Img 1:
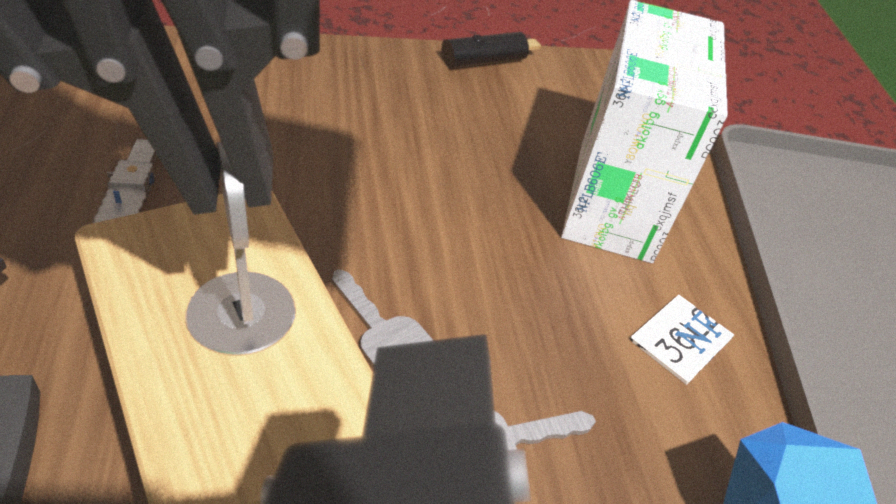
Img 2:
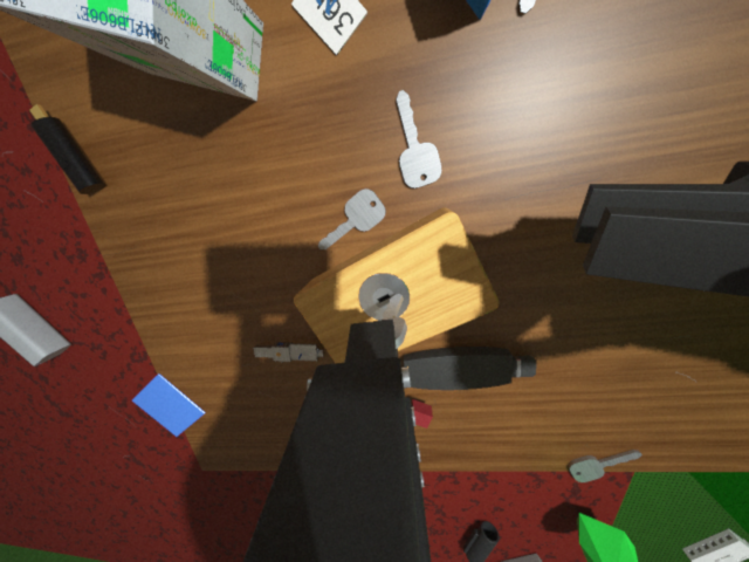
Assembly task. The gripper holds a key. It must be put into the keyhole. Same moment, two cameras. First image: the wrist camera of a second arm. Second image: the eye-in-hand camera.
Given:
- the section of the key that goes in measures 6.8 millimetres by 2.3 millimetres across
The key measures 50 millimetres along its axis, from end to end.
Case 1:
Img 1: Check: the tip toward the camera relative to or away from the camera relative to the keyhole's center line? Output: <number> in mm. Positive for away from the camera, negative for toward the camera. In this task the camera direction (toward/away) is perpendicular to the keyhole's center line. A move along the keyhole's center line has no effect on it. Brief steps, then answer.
Img 1: tip at x=248, y=320, keyhole at x=241, y=309
Img 2: tip at x=397, y=296, keyhole at x=383, y=298
Let g be the gap along the axis, d the offset away from img 1's camera, and s the offset to the right in img 1
s ≈ 1.5 mm
In img 1 it looks -3.2 mm out along the axis: 0.64 g + 0.77 d = -3.2
In img 2 it looks 7.2 mm across the axis (right is positive): -0.89 d - 0.46 s = 7.2
Solving: g = 5.7 mm, d = -8.9 mm
Answer: -8.9

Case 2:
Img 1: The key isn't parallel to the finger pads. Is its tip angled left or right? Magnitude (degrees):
left, 9°

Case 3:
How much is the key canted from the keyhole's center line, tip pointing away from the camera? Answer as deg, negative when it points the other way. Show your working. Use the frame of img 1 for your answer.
If it were straight, the key would be seen about 39° from end-on
It's seen about 48° from end-on
Its back end leans 48 - 39 = 9° away from the camera, so its tip points toward the camera
Answer: -9

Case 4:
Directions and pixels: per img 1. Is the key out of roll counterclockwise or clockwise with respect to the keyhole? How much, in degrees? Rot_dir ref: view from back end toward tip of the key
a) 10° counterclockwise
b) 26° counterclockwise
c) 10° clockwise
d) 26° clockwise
c

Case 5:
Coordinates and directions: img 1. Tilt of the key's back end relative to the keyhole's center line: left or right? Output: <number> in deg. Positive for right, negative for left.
-1

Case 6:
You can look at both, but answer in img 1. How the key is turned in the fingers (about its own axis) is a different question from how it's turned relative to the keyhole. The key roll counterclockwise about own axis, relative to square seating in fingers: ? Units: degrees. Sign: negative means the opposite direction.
14

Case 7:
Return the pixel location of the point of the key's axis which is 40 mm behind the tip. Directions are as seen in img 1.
x=232, y=193

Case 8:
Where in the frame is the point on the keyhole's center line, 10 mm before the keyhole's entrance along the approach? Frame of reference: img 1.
x=238, y=286

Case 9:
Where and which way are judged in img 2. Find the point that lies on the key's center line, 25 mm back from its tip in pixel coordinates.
x=387, y=318

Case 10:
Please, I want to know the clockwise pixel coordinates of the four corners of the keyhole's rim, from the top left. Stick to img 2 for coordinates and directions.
x=376, y=298, x=388, y=293, x=390, y=297, x=379, y=303

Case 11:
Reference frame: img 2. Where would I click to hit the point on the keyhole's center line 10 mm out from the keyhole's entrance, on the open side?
x=382, y=305

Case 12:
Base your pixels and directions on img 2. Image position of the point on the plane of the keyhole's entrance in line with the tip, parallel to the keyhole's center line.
x=398, y=292

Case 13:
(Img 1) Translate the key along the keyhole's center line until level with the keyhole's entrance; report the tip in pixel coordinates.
x=249, y=334

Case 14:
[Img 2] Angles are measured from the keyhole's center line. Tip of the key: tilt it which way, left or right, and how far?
8° to the left

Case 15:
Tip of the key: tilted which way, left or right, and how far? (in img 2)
8° to the right

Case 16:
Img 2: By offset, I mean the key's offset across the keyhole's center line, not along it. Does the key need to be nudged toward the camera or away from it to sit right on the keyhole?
Away from it
